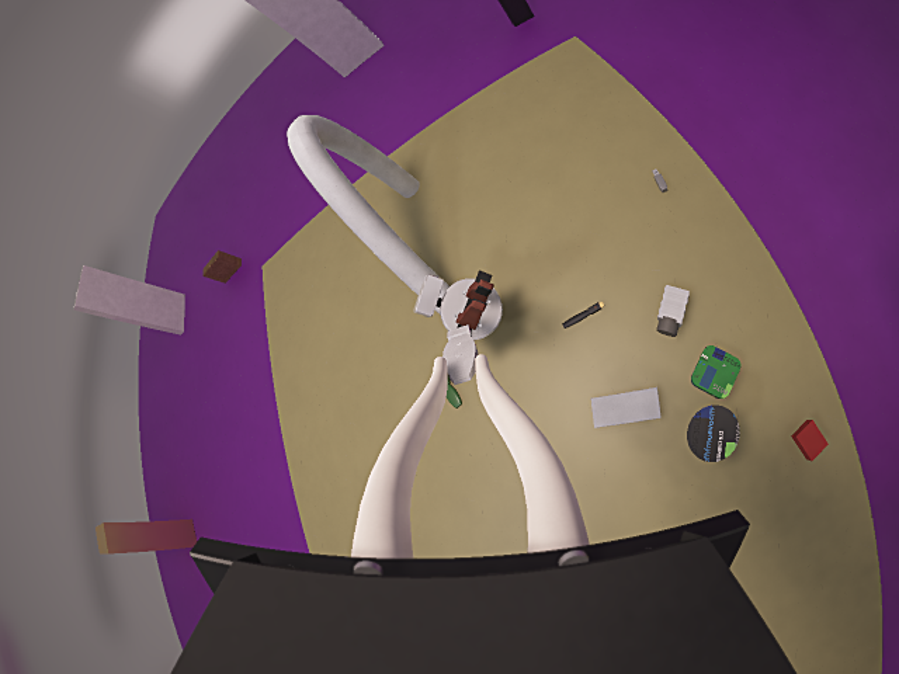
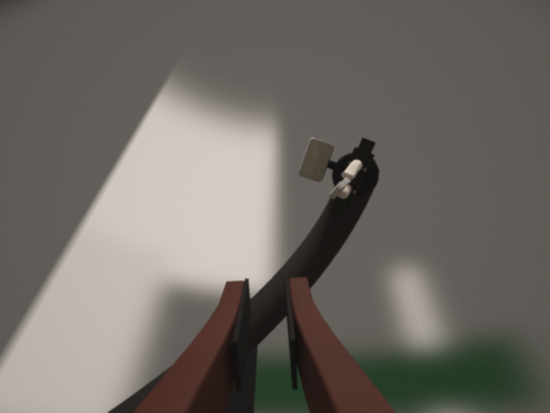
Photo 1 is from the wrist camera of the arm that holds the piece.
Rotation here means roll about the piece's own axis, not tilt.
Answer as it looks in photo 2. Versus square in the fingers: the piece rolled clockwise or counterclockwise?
clockwise

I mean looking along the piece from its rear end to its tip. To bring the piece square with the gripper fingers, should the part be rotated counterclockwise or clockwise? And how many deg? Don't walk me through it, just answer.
16° clockwise
